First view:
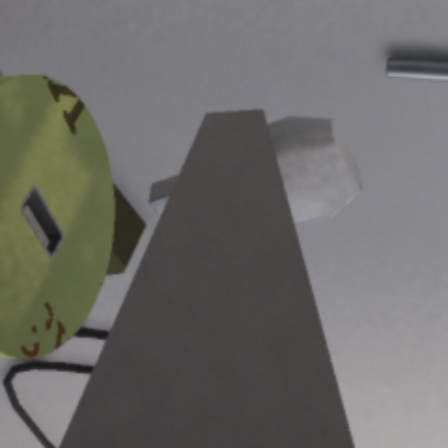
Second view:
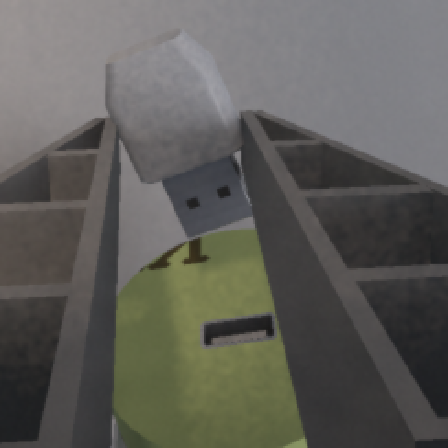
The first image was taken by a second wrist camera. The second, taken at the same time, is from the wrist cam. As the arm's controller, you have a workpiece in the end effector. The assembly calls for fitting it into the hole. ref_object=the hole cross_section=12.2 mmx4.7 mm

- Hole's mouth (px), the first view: (42, 222)
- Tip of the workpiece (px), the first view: (167, 216)
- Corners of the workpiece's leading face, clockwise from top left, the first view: (150, 183), (185, 229), (183, 248), (147, 202)
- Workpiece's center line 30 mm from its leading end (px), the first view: (332, 159)
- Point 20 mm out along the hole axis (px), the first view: (144, 225)
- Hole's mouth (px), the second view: (238, 330)
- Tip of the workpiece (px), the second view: (221, 220)
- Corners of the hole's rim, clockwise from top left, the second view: (203, 324), (271, 314), (274, 336), (204, 346)
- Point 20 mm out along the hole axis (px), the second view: (218, 247)
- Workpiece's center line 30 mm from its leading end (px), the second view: (149, 59)
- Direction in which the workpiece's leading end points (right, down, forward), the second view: [0.39, 0.89, 0.25]
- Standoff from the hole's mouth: 22.6 mm
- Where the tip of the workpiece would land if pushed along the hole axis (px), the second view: (243, 314)
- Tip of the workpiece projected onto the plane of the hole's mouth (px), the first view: (53, 213)
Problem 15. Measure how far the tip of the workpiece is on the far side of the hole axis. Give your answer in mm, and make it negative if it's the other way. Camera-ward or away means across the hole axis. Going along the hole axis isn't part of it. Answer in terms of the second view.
3.2
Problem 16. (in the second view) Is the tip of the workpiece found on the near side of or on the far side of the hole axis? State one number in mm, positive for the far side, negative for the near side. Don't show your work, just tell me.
3.2
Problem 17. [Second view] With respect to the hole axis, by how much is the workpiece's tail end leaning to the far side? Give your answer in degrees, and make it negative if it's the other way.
15
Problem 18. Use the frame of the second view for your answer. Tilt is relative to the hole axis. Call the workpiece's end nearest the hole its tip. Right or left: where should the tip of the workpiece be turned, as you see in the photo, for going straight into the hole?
left
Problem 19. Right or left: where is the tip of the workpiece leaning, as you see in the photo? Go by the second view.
right
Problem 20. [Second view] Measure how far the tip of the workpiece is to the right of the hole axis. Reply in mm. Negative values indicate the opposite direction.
1.6
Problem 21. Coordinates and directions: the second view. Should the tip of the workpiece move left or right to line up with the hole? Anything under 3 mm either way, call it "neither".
neither
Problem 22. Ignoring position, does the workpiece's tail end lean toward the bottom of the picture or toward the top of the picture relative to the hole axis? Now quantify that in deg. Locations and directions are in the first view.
Up, 18 degrees
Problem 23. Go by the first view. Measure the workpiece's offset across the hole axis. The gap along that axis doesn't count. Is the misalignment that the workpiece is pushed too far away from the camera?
Yes
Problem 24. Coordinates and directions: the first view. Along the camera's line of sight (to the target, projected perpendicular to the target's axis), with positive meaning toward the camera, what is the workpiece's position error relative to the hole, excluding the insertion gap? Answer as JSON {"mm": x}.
{"mm": -3.1}
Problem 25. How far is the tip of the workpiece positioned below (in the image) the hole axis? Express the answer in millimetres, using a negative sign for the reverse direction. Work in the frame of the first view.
-1.6
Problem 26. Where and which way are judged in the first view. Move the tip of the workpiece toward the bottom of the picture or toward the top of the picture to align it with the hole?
Down
